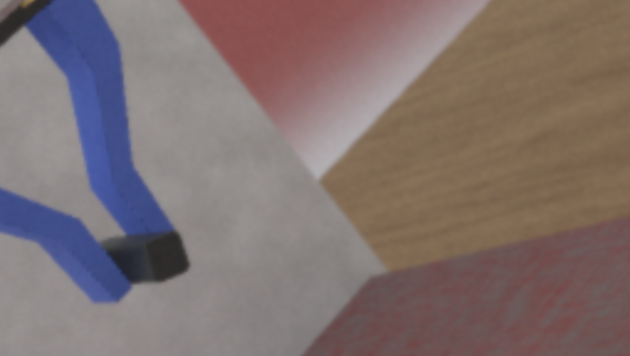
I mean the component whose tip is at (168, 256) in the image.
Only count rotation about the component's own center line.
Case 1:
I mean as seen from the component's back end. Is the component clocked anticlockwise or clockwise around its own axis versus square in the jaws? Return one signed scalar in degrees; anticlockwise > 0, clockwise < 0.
22.0
